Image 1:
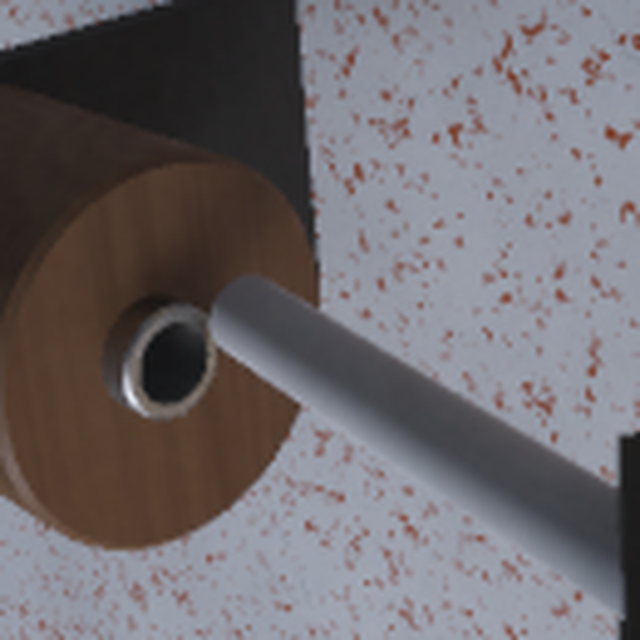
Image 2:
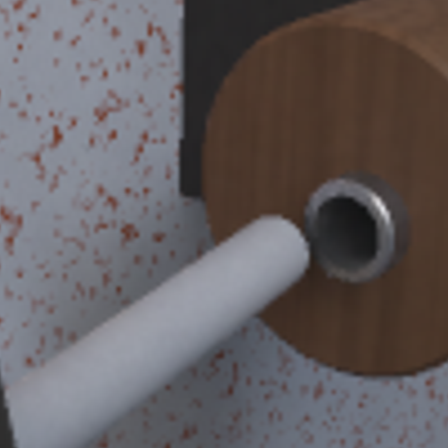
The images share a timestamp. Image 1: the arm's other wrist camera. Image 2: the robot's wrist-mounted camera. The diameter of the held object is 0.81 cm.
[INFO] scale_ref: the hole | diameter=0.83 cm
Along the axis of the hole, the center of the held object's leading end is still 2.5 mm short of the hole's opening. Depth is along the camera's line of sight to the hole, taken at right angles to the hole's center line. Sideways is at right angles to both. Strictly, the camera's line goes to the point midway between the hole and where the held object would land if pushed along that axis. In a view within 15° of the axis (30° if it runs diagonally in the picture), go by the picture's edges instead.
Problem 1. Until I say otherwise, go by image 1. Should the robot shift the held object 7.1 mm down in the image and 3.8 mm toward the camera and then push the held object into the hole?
Not yet. Swing the held object's tail end 6 degrees up in the image and 7 degrees away from the camera, pivoting on its tip. Then make that move, and push it straight in.
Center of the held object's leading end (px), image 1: [246, 314]
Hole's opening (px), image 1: [174, 363]
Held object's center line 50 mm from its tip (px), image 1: [578, 526]
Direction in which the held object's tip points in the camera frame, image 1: [-0.64, -0.24, 0.73]
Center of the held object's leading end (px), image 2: [274, 251]
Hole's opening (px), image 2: [346, 233]
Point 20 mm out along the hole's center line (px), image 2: [237, 289]
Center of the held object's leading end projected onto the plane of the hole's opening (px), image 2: [287, 245]
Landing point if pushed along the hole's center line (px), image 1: [229, 307]

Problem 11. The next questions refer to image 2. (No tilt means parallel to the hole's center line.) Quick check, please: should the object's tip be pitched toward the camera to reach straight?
Yes

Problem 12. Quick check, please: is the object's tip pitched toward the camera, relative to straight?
No

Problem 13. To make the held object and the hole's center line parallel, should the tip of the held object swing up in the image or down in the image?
Down

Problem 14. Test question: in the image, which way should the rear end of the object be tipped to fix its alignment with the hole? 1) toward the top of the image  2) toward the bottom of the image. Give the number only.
1

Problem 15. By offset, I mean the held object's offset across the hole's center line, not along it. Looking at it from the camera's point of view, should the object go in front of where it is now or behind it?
front

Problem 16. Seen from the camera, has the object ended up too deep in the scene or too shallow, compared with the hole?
Too deep
